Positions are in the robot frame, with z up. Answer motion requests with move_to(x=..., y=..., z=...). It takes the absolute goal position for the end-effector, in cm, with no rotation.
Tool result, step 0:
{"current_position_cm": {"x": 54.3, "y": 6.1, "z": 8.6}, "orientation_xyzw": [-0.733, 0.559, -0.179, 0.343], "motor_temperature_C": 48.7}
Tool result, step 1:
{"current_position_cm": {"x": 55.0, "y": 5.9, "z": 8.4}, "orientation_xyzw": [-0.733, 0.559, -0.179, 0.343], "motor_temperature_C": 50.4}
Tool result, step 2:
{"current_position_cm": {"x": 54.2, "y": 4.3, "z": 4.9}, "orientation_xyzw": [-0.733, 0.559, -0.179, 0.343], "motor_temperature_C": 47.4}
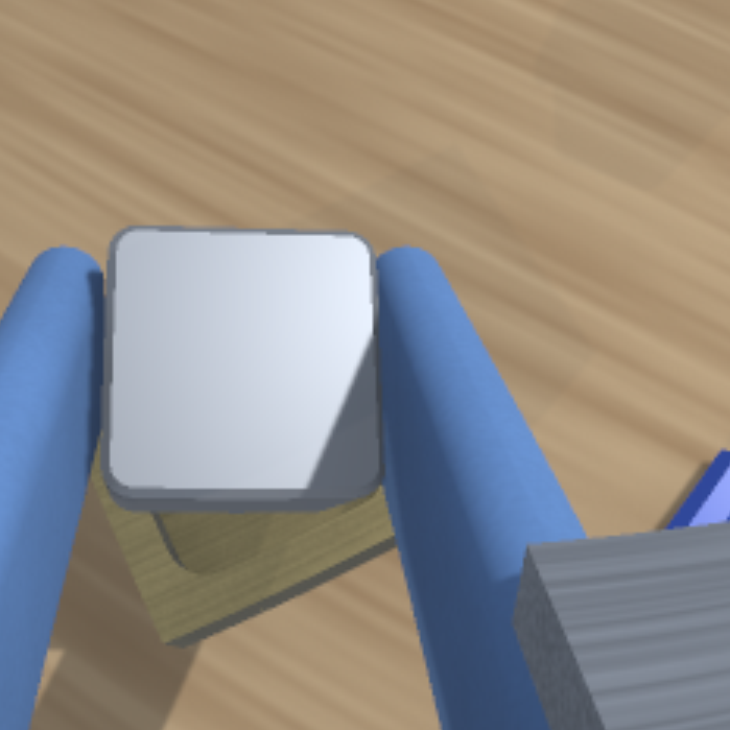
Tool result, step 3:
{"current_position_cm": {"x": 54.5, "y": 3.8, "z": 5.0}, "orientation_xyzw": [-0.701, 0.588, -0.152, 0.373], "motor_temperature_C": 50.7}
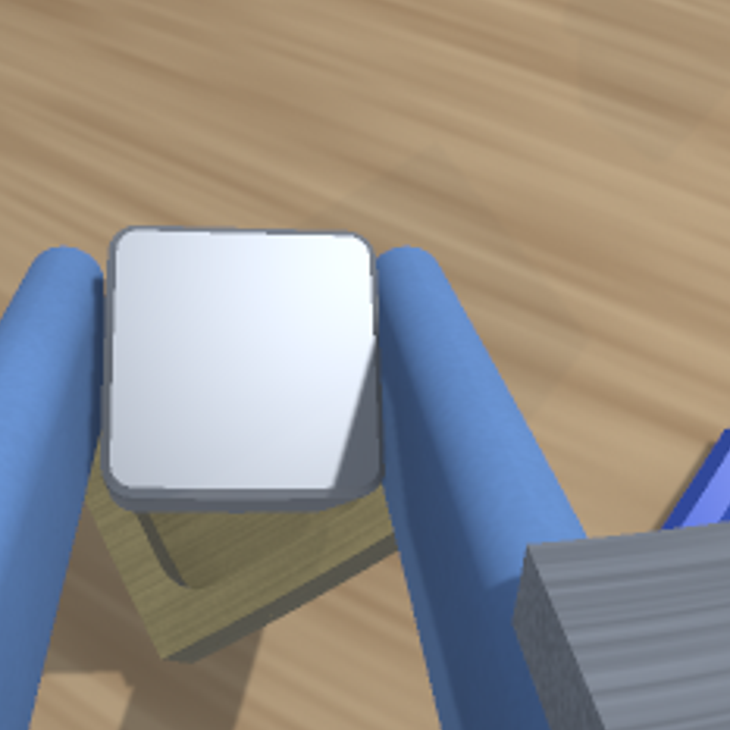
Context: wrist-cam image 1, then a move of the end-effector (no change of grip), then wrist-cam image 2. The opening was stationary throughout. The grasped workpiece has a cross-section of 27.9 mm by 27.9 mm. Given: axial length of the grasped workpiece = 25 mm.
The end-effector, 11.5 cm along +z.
move_to(x=54.5, y=3.8, z=16.5)
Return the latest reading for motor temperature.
50.7 C
